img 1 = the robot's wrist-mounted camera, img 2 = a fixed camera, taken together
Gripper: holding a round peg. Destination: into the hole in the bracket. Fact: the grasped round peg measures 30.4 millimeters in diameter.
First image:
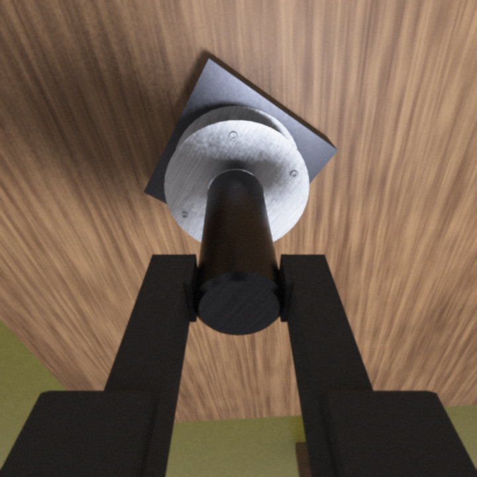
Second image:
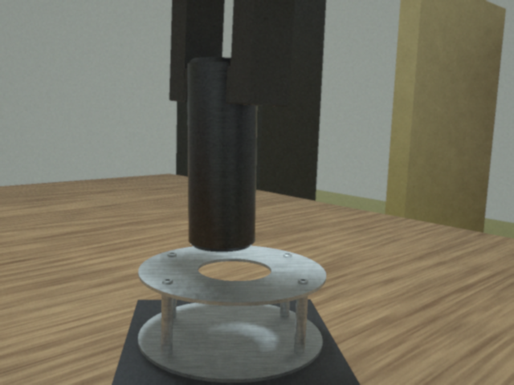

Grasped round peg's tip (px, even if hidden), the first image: [235, 194]
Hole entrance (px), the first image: [235, 195]
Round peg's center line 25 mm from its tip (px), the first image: [236, 218]
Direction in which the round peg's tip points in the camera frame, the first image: [-0.02, -0.58, 0.81]
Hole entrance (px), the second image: [234, 268]
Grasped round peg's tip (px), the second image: [221, 244]
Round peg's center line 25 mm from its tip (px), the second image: [222, 190]
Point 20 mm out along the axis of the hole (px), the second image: [236, 227]
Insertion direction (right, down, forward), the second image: [-0.04, 0.99, 0.15]
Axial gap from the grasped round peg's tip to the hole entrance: 12.9 mm
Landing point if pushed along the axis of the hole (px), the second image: [221, 271]
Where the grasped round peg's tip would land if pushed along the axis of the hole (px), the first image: [235, 184]
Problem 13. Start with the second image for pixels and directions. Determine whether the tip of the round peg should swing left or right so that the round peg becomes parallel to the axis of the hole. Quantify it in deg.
1° left
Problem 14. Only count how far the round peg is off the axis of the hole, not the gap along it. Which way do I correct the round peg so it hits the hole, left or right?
right
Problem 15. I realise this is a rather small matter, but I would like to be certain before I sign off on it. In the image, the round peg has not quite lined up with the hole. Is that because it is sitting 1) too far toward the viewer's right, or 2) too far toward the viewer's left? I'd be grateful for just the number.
2
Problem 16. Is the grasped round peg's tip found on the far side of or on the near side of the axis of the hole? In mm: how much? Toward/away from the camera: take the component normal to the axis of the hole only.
4.5 mm to the near side
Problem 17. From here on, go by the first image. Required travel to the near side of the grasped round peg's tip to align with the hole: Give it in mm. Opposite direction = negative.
-7.7
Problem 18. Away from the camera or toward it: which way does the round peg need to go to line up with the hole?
away
